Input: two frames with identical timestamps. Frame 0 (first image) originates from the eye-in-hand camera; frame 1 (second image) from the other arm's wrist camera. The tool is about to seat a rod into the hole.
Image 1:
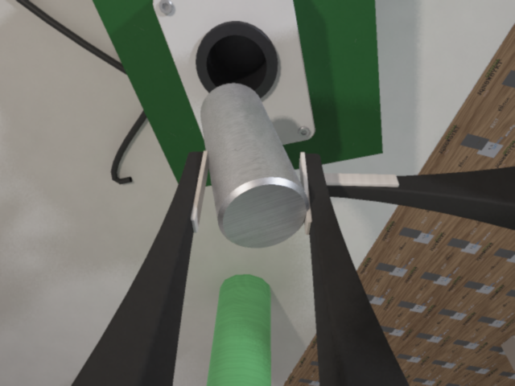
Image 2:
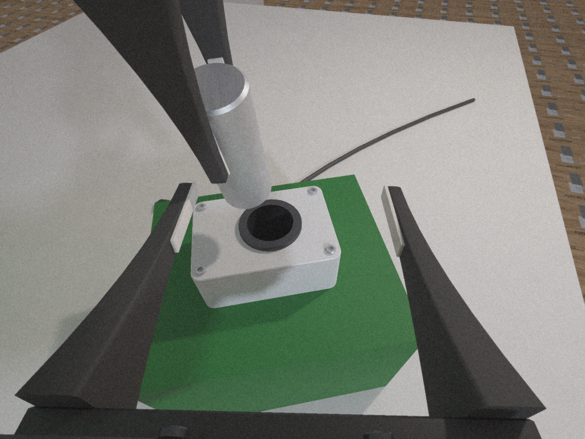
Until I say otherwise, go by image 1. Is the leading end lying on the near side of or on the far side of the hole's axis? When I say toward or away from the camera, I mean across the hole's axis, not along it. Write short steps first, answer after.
Image 1: leading end at [231, 112], hole at [236, 66]
Image 2: leading end at [247, 188], hole at [270, 222]
Let g be the gap along the axis, d the offset away from image 1's camera, and s the offset to the right in image 1
s ≈ 1.8 mm
In image 1 it looks 17.1 mm out along the axis: 0.33 g + 0.94 d - 0.02 s = 17.1
In image 2 it looks 18.2 mm out along the axis: 0.63 g + 0.34 d - 0.7 s = 18.2
Solving: g = 26.0 mm, d = 9.1 mm
Answer: Far side
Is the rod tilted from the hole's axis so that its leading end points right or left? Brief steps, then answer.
Leading end at [231, 112]
50 mm back along its center line: [255, 189]
If it were straight, that would be at [217, 188]
The difference has a component of 38.1 px right
At about 3.47 px/mm, that's 38.1 / 3.47 = 11.0 mm
Its back end leans asin(11.0 / 50) = 13° that way, so its leading end points left
Answer: Left
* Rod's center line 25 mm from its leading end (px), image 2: [236, 157]
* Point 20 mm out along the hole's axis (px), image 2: [266, 197]
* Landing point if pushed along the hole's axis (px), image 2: [253, 220]
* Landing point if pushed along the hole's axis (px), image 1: [236, 87]
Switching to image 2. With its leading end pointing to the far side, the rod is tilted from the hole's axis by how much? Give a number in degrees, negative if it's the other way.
12
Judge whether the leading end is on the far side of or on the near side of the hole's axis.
Far side
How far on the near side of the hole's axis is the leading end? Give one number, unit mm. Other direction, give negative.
-2.8
